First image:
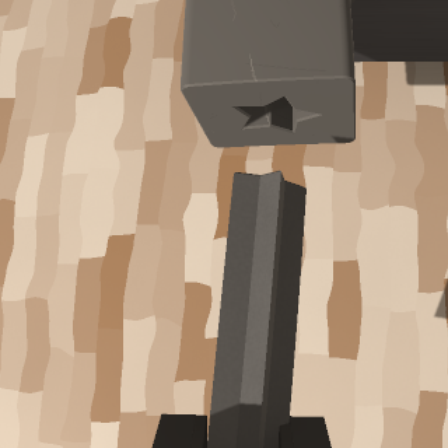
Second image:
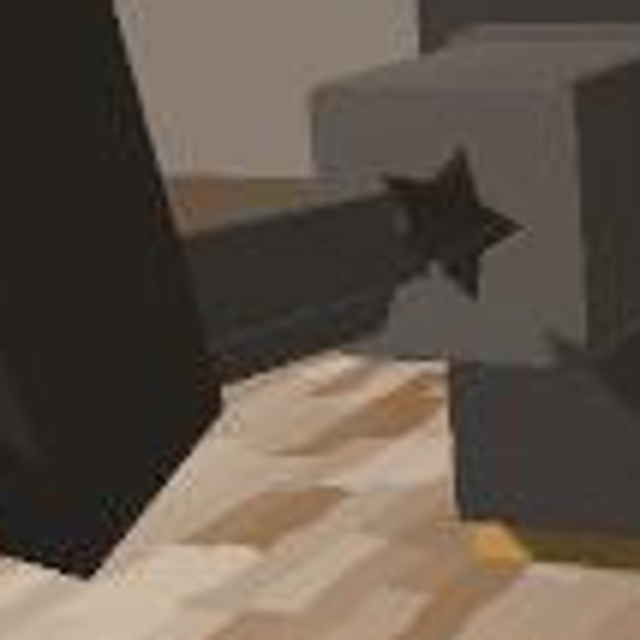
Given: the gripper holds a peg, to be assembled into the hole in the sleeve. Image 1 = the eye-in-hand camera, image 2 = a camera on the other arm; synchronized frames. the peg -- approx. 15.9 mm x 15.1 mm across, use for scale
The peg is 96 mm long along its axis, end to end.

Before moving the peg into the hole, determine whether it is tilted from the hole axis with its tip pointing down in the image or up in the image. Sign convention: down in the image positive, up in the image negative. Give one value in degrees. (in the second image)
5
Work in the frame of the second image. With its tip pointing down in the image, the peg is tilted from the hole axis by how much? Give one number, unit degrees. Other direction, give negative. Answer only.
5
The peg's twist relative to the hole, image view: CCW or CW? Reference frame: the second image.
CW
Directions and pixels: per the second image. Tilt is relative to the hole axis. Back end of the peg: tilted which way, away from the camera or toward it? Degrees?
Away from the camera, 2°
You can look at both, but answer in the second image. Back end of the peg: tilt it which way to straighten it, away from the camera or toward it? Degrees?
Toward the camera, 2°
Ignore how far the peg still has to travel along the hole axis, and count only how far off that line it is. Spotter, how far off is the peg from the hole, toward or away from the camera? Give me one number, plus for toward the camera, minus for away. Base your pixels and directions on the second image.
-1.7 mm
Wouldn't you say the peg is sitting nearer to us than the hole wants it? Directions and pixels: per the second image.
No
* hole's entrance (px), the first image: (275, 116)
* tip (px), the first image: (266, 182)
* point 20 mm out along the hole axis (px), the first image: (275, 204)
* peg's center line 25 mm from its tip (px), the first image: (256, 299)
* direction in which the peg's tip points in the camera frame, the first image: [0.09, -0.98, 0.17]
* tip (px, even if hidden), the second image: (371, 255)
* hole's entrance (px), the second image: (446, 227)
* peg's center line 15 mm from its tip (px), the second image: (292, 278)
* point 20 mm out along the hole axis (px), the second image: (364, 265)
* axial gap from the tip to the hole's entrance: 15.1 mm
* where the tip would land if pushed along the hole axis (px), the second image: (433, 227)
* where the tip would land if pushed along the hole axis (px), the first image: (267, 117)
